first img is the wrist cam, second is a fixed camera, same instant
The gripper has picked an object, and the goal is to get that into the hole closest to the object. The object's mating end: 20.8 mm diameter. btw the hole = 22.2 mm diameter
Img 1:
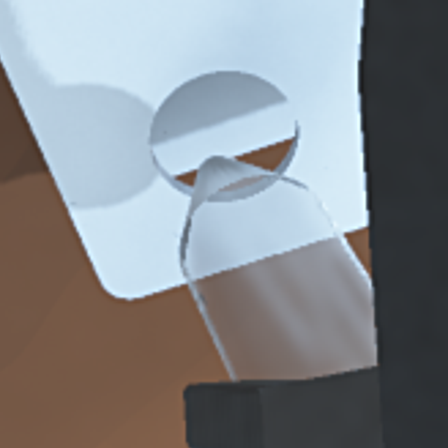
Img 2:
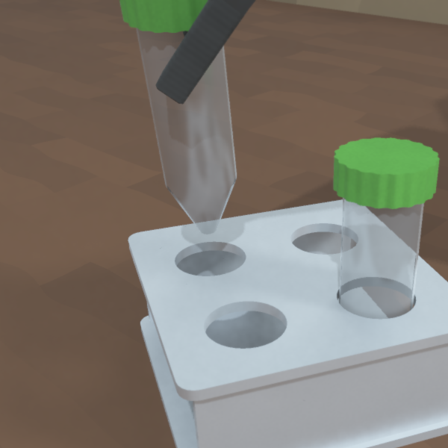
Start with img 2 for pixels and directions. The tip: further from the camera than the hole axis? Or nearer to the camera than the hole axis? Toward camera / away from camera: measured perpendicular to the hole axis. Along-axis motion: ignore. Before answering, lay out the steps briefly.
Img 2: tip at (208, 229), hole at (210, 258)
Img 1: tip at (215, 170), hole at (224, 138)
Let g be the gap along the axis, d the offset away from img 2's camera, and s the offset to the right in img 2
s ≈ 0.0 mm
In img 2 it looks 9.0 mm out along the axis: 0.88 g + 0.48 d = 9.0
In img 1 it looks -2.0 mm across the axis (right is positive): -1.0 d + 0.05 s = -2.0
Solving: g = 9.1 mm, d = 2.0 mm
Final answer: further
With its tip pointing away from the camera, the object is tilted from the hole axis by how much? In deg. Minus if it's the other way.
11
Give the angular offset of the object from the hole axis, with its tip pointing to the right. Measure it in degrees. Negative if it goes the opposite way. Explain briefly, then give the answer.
Tip at (208, 229)
50 mm back along its center line: (186, 75)
If it were straight, that would be at (195, 62)
The difference has a component of 10.0 px to the left
At about 3.82 px/mm, that's 10.0 / 3.82 = 2.6 mm
Its tail end leans asin(2.6 / 50) = 3° that way, so its tip points to the right
Final answer: 3
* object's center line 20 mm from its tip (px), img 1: (256, 247)
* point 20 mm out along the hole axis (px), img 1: (236, 208)
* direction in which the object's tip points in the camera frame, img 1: [-0.21, -0.56, 0.80]
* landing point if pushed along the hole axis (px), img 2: (210, 255)
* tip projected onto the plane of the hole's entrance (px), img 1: (210, 140)
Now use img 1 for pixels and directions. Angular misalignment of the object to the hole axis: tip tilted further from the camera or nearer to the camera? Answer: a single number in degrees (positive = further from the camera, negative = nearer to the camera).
-4
